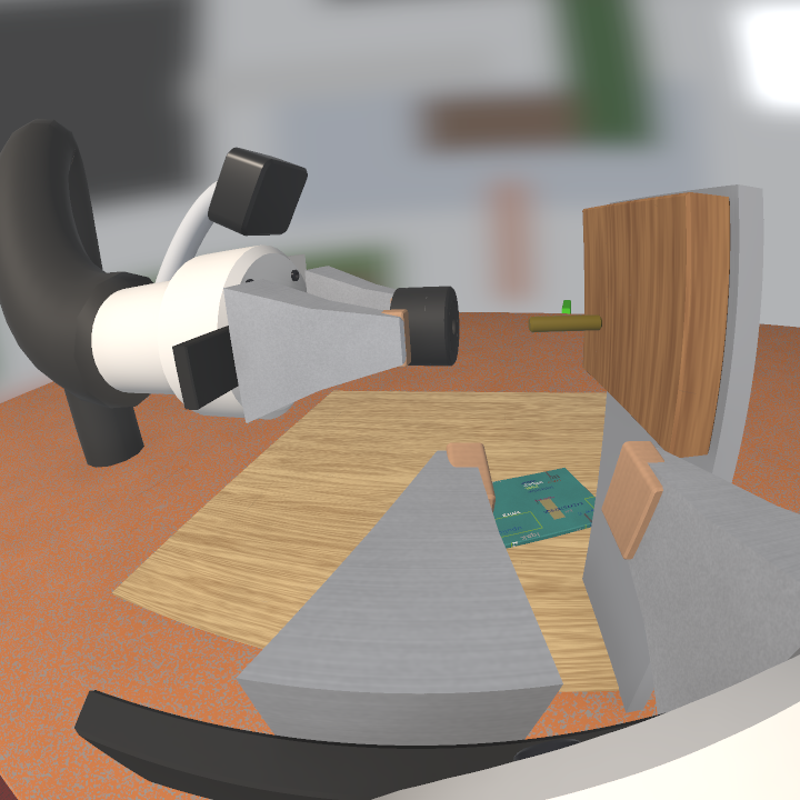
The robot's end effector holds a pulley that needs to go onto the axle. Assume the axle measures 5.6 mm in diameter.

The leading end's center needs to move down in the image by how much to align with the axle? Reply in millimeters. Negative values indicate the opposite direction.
0.7

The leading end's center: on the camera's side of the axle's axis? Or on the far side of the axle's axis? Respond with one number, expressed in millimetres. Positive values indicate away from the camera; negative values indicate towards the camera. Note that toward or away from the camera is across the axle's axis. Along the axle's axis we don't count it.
2.9

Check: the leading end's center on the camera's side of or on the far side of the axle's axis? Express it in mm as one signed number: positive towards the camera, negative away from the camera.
-2.9

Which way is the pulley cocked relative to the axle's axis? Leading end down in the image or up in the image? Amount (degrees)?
2° down

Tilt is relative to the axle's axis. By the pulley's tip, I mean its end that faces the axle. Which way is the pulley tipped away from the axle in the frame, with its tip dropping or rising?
dropping

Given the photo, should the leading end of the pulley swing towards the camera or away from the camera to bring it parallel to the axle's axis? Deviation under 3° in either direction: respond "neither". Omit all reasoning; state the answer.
away

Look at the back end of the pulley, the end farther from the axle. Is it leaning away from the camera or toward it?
Away

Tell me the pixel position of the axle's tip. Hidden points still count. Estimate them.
(529, 324)

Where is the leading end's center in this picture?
(453, 325)

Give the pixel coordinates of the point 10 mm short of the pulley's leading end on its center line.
(425, 326)

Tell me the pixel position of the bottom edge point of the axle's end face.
(529, 330)

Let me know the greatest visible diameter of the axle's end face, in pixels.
11

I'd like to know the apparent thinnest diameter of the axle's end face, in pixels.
2

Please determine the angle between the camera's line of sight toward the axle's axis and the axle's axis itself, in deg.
79

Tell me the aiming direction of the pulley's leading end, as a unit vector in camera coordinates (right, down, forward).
[0.97, 0.02, -0.25]

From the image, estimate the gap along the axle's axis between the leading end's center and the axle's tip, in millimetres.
26.1

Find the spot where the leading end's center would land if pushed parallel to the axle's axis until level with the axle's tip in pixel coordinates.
(527, 322)
